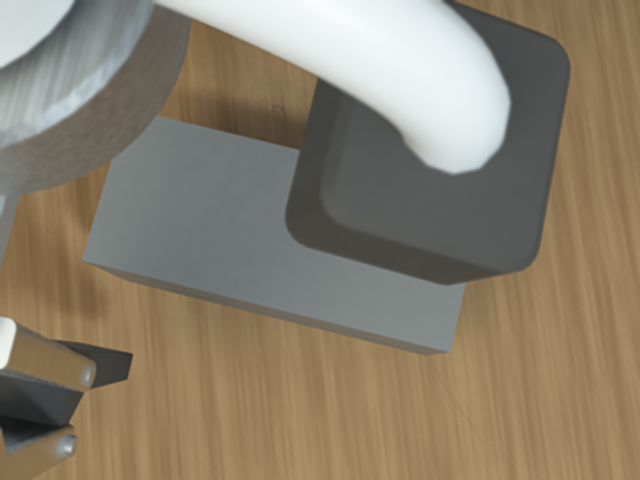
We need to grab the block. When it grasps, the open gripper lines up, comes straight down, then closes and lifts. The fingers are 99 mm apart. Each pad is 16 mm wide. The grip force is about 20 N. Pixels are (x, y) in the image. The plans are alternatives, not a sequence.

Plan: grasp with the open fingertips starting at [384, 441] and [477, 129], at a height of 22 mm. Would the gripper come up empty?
No

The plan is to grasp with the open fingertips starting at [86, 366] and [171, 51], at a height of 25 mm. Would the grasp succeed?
Yes

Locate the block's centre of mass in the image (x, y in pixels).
[288, 242]

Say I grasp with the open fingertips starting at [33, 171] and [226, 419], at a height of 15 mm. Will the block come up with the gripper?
No

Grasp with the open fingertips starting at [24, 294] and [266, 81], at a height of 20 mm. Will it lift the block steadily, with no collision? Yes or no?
No

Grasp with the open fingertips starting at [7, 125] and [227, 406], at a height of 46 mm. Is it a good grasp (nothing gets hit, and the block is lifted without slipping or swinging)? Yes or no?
No
